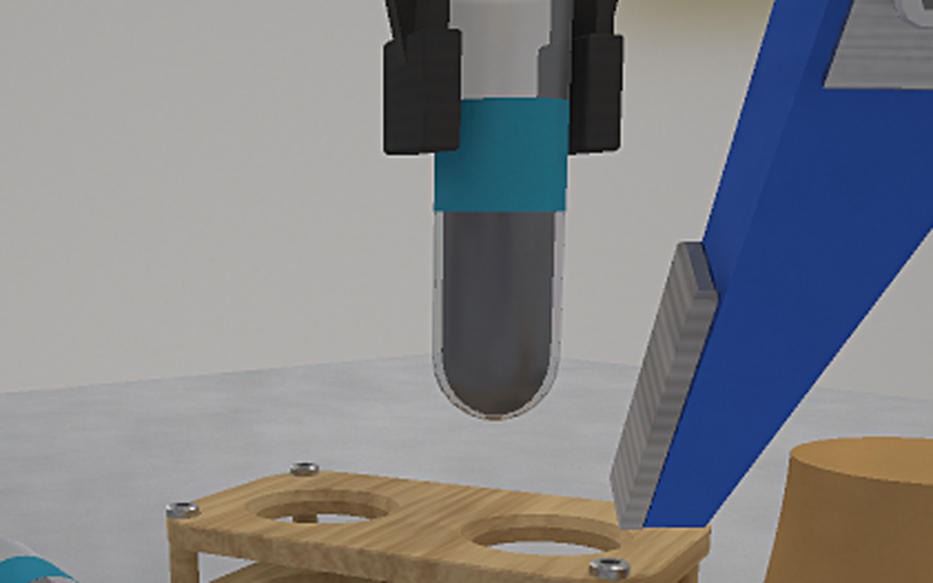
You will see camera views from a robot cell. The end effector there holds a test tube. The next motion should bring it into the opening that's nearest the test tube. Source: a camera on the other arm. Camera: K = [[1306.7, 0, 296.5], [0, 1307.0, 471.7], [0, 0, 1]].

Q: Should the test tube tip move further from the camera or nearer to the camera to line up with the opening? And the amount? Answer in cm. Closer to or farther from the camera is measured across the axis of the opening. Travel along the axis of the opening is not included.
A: nearer, 0.42 cm
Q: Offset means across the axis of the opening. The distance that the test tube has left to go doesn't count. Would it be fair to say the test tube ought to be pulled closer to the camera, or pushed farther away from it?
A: pulled
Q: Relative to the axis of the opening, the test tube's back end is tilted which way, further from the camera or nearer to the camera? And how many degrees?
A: 0°
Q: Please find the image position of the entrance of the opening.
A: [546, 533]
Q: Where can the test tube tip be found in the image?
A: [494, 418]
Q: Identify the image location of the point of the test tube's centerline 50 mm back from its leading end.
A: [501, 99]
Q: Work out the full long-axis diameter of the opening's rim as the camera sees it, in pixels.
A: 149 px
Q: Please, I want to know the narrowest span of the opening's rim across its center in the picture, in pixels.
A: 35 px
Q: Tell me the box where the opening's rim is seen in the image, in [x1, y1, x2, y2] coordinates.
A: [472, 516, 621, 552]
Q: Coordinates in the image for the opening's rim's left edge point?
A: [472, 530]
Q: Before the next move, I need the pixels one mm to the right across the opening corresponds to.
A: 6.3
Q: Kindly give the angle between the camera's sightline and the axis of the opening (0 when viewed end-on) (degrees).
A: 76°
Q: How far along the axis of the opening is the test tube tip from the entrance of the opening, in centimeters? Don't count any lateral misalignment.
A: 1.78 cm
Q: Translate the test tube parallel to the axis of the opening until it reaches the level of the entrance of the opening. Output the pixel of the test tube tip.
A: [491, 525]
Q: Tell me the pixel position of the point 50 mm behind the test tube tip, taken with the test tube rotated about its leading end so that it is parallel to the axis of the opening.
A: [501, 99]
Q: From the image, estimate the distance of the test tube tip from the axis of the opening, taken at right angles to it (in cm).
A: 0.97 cm
